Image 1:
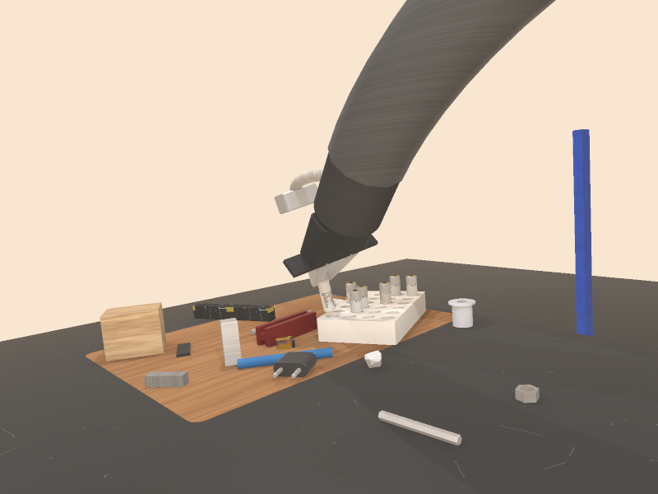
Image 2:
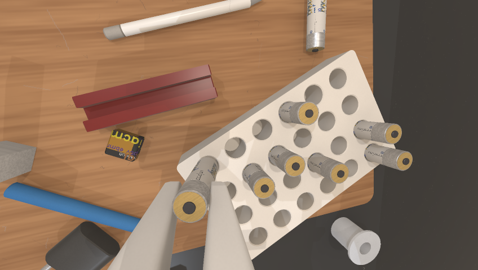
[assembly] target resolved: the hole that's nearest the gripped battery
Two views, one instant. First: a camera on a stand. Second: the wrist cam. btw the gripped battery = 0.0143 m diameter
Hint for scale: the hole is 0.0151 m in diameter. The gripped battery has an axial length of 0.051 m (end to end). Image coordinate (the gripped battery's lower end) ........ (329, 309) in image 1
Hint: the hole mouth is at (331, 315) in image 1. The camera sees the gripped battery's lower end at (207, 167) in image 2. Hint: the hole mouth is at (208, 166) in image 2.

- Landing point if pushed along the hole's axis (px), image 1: (330, 315)
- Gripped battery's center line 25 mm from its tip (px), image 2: (200, 182)
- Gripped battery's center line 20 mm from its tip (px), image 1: (326, 294)
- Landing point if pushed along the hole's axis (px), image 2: (206, 164)
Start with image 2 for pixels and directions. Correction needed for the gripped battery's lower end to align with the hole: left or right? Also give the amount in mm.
1 mm right
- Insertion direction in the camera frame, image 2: [-0.20, -0.14, 0.97]
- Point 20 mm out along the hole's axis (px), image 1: (330, 299)
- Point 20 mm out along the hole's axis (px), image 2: (209, 177)
